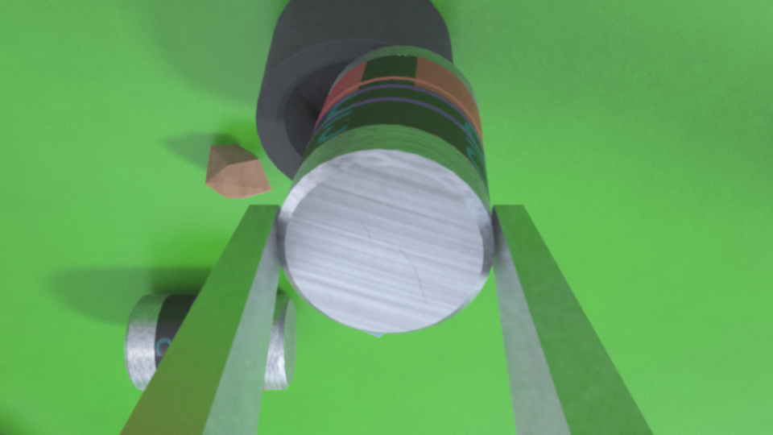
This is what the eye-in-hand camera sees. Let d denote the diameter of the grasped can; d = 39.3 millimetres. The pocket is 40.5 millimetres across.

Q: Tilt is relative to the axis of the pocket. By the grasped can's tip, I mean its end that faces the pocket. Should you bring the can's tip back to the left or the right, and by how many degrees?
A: The left, 4°

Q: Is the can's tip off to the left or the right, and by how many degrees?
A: The right, 4°

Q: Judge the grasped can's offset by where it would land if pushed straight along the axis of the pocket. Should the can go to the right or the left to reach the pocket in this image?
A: The left

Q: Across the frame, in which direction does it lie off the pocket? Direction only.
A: right

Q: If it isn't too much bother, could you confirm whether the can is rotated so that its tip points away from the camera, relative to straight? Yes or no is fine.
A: Yes

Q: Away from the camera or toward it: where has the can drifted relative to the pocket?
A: Toward it
